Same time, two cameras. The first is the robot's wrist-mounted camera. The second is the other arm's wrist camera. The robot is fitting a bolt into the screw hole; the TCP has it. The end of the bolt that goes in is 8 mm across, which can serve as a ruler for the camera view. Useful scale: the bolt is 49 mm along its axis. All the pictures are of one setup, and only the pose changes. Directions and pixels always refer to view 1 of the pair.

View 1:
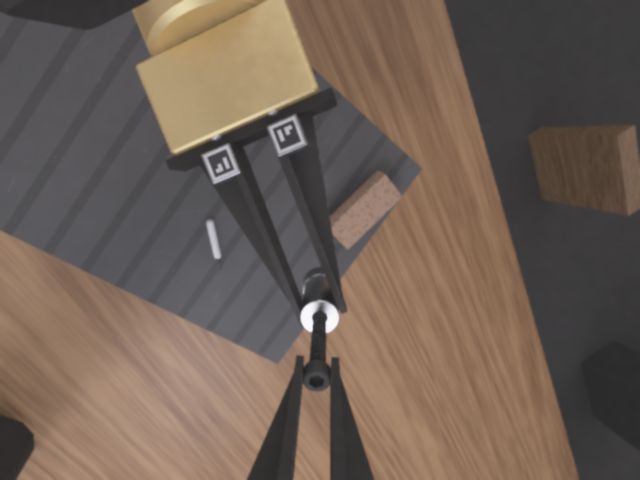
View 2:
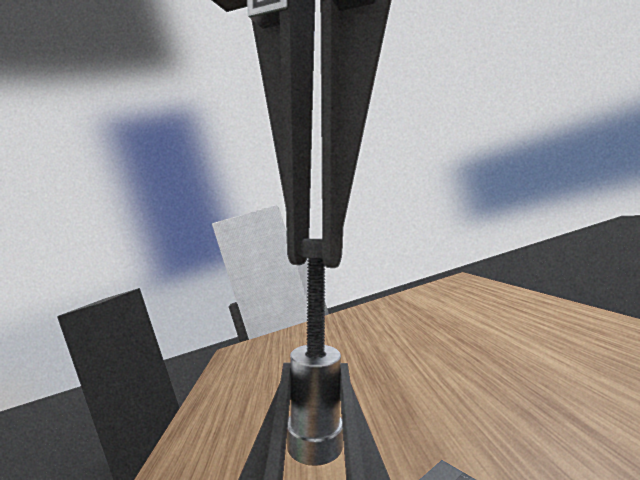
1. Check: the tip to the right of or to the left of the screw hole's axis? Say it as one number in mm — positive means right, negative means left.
0

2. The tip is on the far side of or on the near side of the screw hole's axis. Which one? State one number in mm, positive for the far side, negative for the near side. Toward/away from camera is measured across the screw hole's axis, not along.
0

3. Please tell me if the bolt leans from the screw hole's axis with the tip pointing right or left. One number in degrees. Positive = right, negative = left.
0
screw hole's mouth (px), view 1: [319, 317]
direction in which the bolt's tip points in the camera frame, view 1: [0.03, -0.35, 0.94]

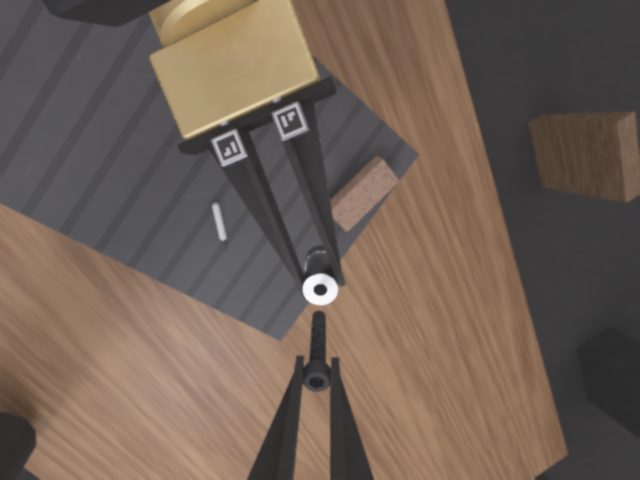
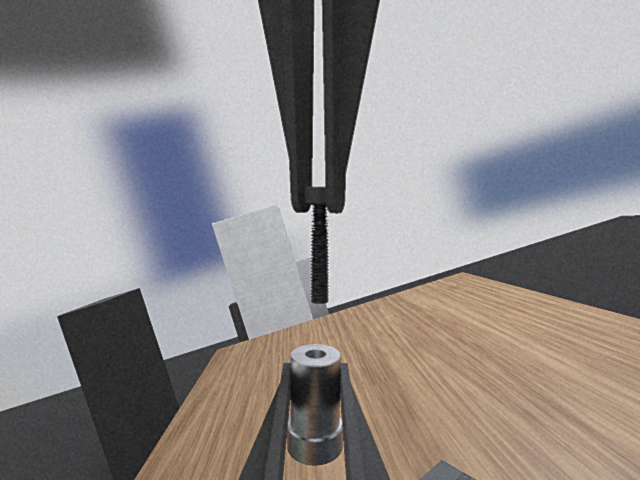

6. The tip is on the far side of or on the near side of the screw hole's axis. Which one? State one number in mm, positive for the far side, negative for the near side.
4

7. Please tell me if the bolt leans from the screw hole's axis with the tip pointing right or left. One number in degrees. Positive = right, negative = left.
-1
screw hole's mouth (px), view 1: [320, 290]
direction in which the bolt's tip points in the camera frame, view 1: [0.02, -0.38, 0.93]

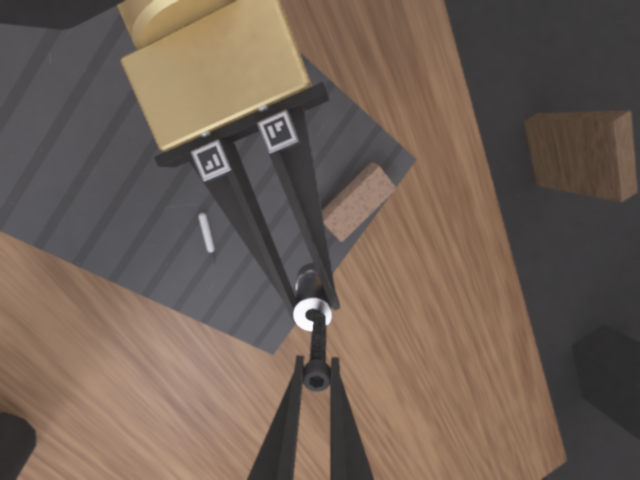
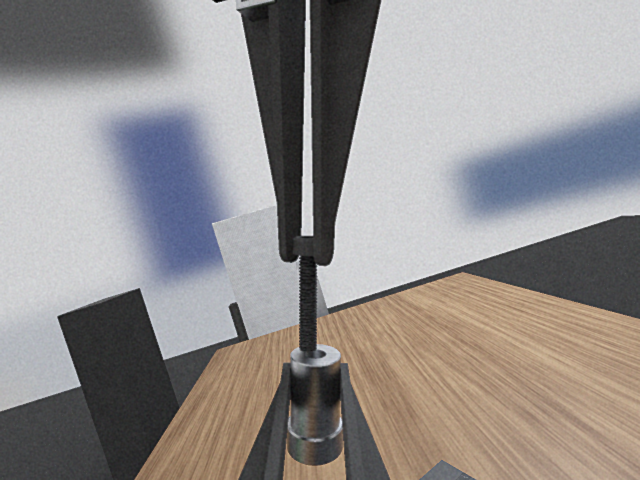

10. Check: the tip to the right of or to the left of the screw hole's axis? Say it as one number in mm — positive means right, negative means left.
4

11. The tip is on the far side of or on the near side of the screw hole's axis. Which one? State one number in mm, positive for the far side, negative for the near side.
1

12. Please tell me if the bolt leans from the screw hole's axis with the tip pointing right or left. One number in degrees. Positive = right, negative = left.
1
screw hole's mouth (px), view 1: [312, 315]
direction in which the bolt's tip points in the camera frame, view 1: [0.03, -0.35, 0.94]

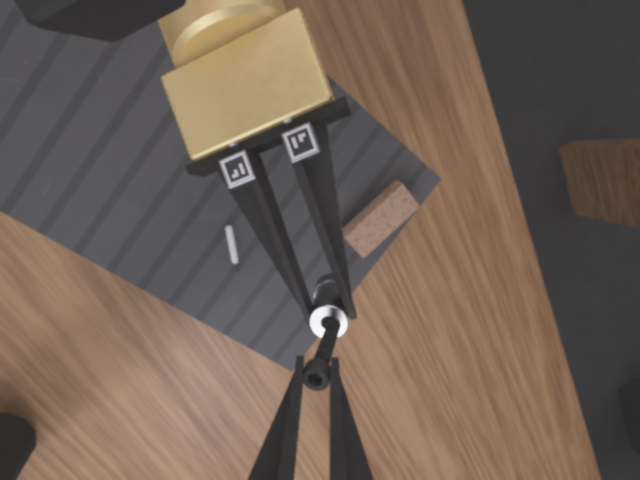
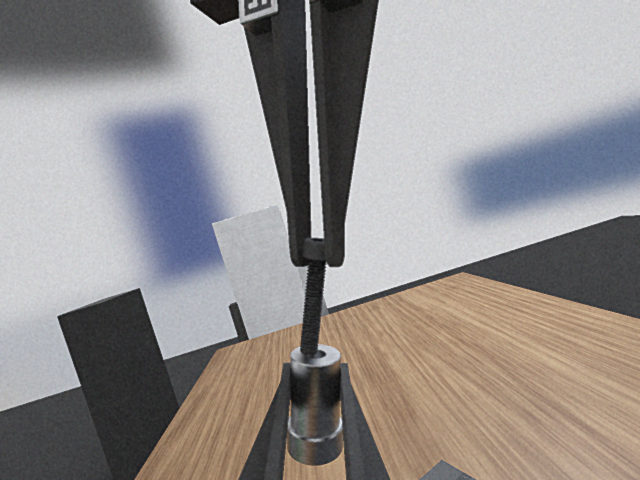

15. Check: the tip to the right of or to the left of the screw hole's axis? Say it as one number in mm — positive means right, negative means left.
3

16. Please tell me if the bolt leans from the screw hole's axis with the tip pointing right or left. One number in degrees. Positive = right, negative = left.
7
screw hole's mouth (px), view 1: [328, 323]
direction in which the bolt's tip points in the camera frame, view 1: [0.21, -0.26, 0.94]

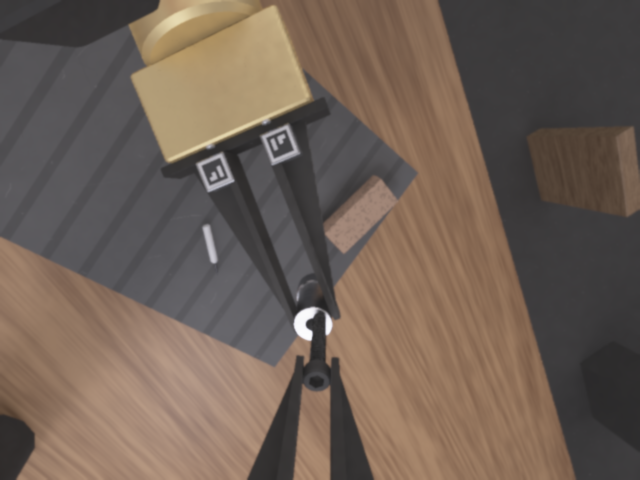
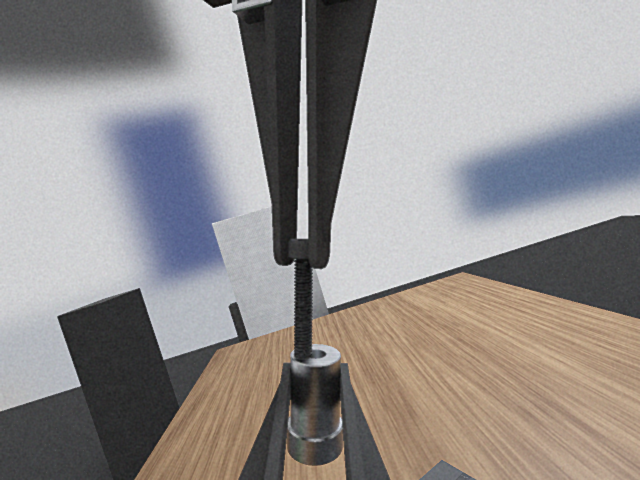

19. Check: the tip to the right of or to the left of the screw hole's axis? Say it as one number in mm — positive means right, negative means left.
4

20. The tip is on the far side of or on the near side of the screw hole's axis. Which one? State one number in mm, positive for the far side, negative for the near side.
-5

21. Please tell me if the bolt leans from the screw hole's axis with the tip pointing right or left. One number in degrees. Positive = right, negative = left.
0
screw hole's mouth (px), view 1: [313, 324]
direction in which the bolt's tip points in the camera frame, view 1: [0.03, -0.35, 0.94]

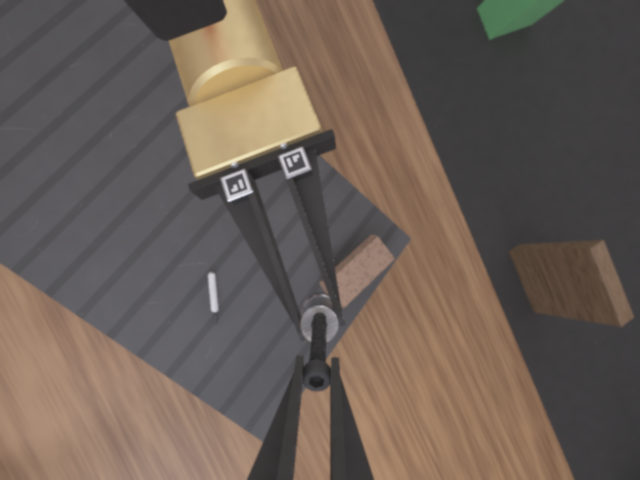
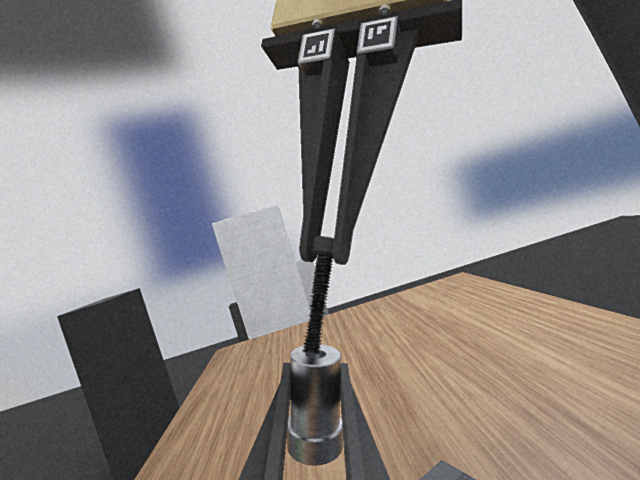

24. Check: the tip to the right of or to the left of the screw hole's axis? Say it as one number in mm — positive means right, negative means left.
0

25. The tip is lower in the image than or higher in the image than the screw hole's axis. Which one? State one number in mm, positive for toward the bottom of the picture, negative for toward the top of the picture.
-4

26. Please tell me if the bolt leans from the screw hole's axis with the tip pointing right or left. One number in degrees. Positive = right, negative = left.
1
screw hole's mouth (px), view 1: [319, 324]
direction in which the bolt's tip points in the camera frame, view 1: [0.03, -0.35, 0.94]
